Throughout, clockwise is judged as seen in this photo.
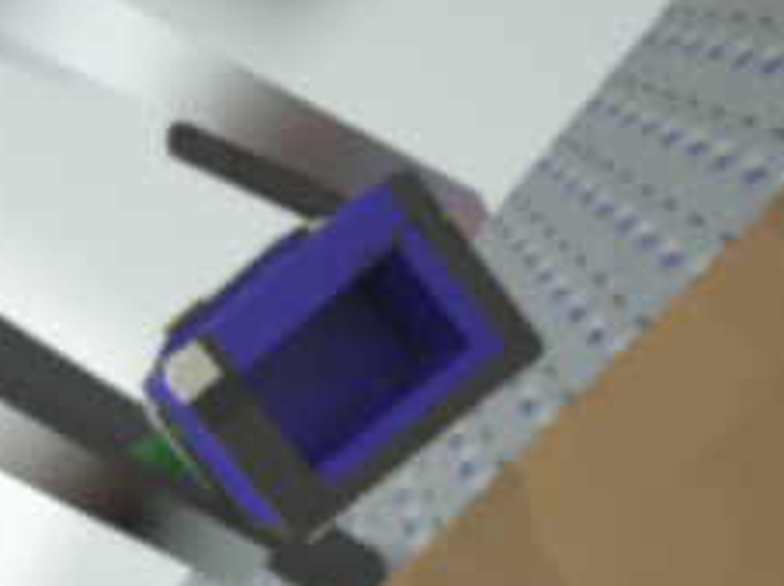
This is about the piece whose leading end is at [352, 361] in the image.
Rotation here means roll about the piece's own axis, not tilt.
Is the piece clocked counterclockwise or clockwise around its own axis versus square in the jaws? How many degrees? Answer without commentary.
Clockwise, 20 degrees

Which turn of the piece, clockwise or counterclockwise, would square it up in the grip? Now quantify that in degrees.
Counterclockwise, 20 degrees
